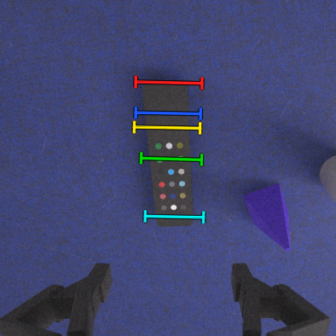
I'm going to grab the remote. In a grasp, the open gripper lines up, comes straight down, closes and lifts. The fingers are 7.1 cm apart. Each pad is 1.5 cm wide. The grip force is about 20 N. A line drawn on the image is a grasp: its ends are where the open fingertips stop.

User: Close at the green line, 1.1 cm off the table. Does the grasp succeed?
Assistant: Yes.
